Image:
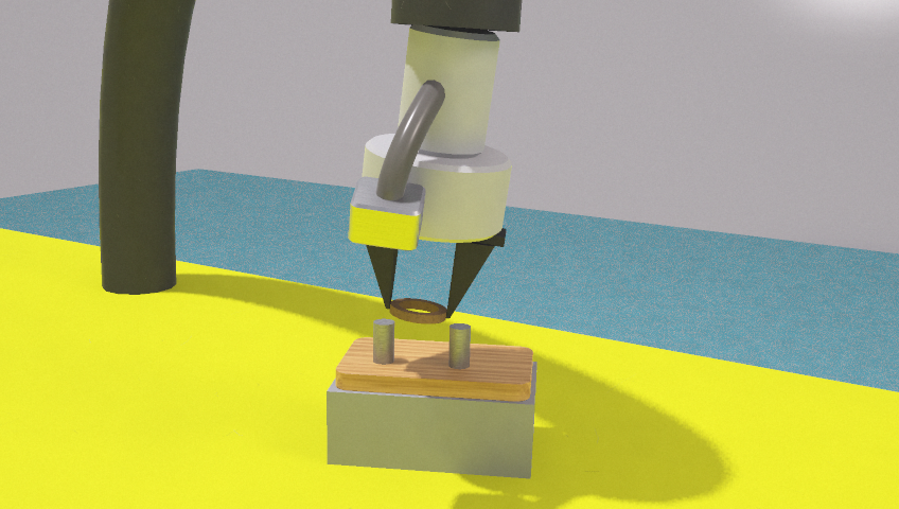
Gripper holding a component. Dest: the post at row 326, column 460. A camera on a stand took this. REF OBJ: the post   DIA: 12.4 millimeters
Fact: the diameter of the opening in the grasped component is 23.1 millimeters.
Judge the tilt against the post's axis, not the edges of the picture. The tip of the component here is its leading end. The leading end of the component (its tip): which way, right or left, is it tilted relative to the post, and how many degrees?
Left, 6.5°
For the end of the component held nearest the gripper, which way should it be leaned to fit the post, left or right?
left
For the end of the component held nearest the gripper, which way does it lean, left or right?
right
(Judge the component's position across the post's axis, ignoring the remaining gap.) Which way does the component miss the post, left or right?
left
